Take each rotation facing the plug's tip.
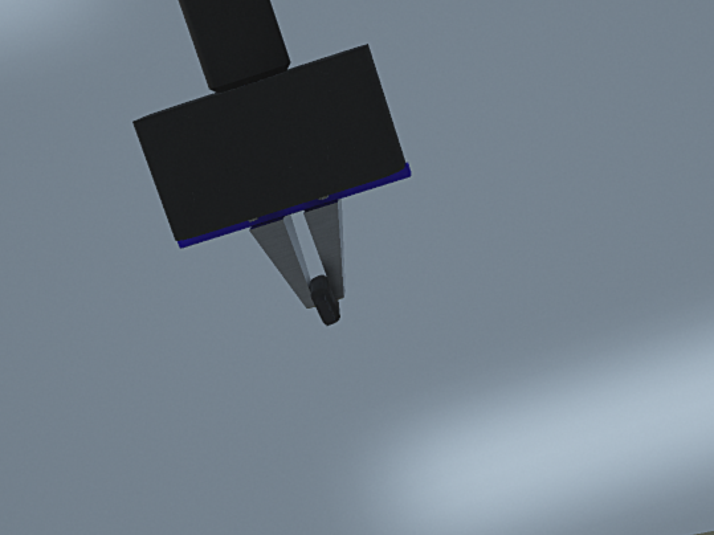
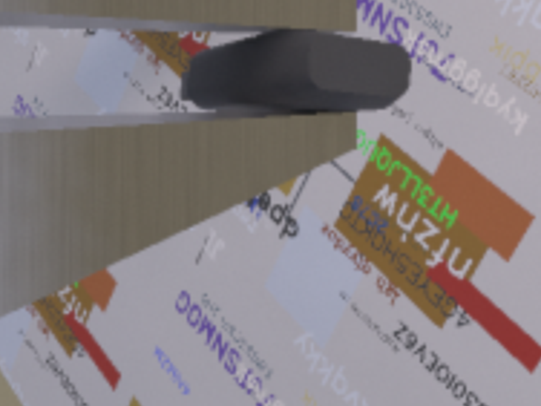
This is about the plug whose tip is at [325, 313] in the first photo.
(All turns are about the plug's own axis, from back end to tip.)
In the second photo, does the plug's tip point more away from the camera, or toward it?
away

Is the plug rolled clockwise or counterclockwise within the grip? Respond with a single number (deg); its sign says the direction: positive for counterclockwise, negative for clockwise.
6
